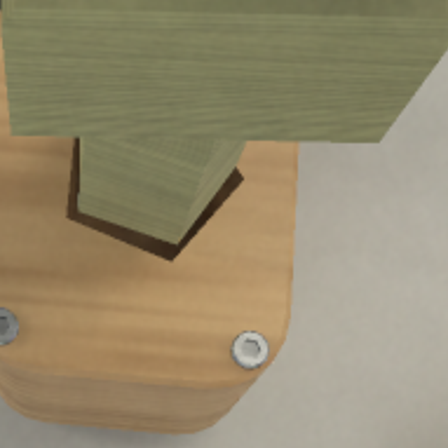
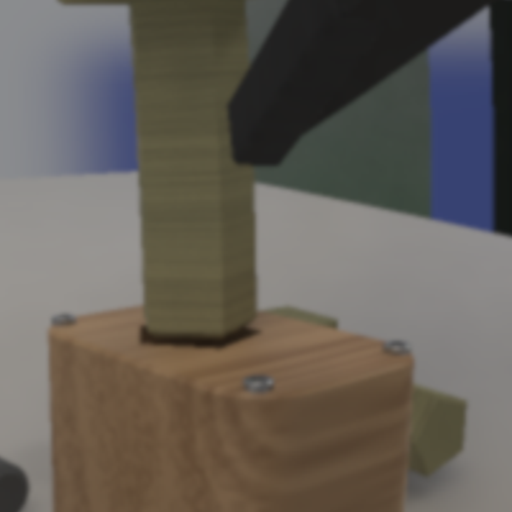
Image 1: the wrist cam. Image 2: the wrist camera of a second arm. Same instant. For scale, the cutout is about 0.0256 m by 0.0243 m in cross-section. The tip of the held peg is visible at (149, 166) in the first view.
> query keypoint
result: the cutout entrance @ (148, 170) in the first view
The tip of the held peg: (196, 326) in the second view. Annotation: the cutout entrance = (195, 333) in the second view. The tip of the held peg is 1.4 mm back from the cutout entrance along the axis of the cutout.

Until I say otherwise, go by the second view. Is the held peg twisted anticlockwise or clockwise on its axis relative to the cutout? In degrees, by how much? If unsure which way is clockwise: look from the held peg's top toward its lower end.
anticlockwise, 4.4°
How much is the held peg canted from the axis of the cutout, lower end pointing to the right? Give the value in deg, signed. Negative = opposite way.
+0.6
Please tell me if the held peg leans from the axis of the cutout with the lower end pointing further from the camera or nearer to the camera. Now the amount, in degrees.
further, 0.5°
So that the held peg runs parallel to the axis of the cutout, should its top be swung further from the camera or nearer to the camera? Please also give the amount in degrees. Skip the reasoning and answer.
further, 0.5°
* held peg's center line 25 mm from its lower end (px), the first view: (163, 106)
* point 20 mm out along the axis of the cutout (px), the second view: (194, 230)
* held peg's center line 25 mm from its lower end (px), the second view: (192, 197)
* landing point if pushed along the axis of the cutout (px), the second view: (196, 333)
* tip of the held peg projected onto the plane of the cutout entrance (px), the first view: (148, 169)
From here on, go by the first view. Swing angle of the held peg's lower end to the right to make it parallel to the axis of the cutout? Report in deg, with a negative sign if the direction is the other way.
+0.8
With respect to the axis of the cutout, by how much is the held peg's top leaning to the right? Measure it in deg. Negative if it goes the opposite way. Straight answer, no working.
+0.8
